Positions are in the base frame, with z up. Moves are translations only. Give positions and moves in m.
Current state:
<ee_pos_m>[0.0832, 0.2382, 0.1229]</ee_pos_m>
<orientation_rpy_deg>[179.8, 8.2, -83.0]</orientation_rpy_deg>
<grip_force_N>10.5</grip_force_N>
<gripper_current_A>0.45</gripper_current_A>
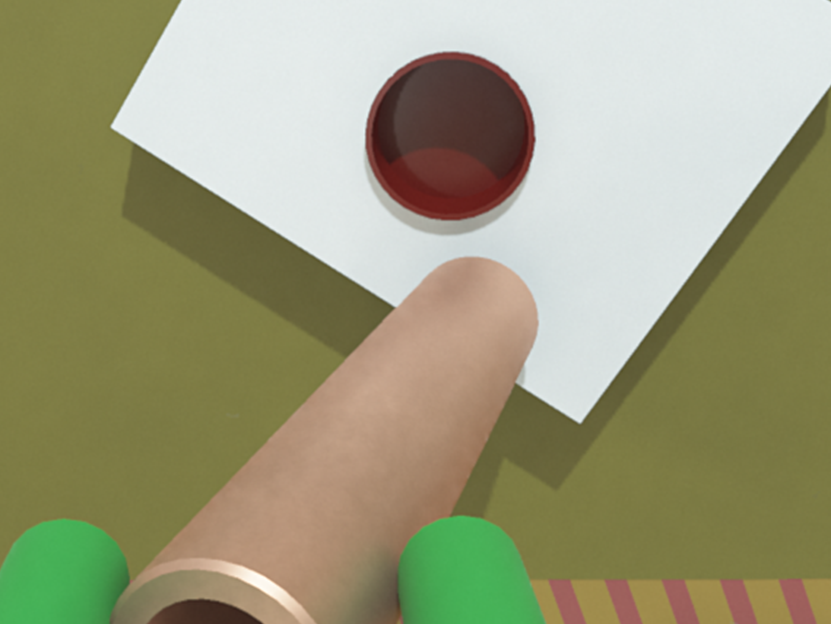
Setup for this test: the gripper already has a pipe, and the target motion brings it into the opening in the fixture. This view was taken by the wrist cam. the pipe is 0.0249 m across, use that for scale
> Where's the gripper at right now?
[0.0832, 0.2382, 0.1229]
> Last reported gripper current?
0.45 A
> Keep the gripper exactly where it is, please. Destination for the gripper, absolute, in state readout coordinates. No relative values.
[0.0832, 0.2382, 0.1229]
